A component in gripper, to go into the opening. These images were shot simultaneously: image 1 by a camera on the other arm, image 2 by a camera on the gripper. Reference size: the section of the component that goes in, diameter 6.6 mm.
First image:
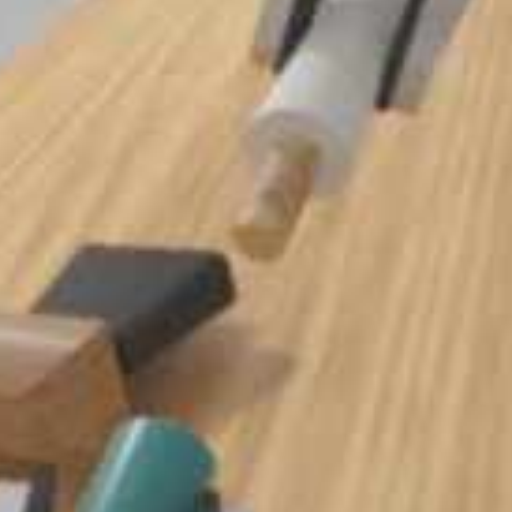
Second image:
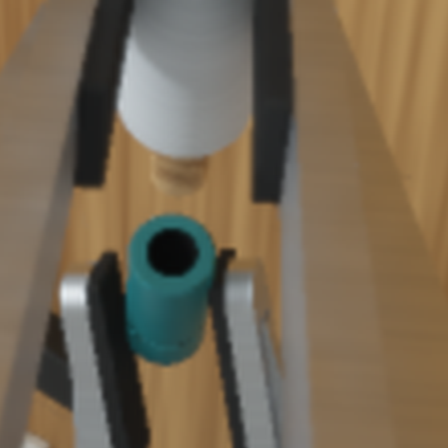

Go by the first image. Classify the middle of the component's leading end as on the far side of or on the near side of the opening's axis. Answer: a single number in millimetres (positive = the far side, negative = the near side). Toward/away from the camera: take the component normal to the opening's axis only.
-4.0
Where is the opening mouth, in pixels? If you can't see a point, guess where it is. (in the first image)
(168, 450)
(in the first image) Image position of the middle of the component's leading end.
(257, 242)
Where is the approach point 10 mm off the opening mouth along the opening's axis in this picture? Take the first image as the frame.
(199, 382)
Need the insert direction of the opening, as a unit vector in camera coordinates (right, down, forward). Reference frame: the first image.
[-0.34, 0.76, -0.55]
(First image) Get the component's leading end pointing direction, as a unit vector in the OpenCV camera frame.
[-0.34, 0.76, -0.55]
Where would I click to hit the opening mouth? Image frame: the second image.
(172, 252)
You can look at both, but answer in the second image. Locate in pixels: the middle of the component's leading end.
(178, 171)
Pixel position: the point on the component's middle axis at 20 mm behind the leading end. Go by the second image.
(187, 75)
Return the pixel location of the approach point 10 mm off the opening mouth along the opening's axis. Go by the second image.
(175, 216)
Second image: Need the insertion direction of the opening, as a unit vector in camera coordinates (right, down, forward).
[-0.08, 0.65, 0.75]
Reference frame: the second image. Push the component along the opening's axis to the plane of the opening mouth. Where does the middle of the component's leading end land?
(169, 281)
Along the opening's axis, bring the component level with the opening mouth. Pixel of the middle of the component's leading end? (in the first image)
(171, 429)
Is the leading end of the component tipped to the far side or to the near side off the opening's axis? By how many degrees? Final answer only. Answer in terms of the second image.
0 degrees
